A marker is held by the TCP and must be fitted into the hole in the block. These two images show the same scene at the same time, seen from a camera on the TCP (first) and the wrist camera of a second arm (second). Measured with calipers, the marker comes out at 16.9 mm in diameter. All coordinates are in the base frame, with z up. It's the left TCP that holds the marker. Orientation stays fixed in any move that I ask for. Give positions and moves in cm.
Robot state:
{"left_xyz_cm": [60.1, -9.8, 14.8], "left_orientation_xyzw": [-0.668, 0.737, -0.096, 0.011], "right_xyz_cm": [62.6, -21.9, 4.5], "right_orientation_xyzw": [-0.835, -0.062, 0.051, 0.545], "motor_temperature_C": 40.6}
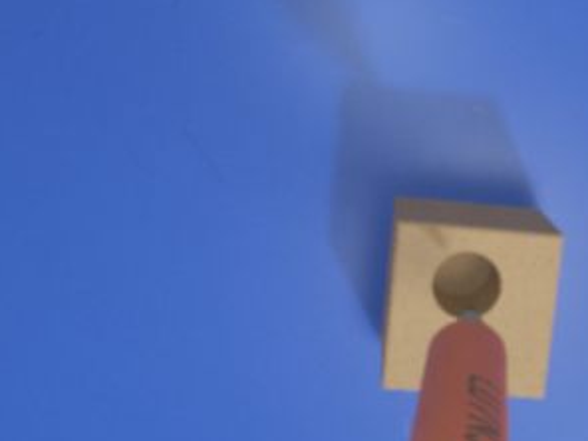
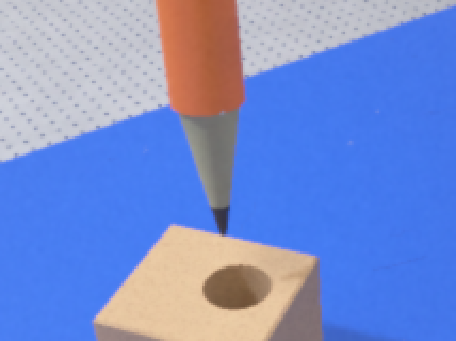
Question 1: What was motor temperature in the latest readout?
40.6 C

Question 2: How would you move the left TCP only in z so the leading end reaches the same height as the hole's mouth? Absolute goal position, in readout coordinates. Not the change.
[60.1, -9.8, 13.2]
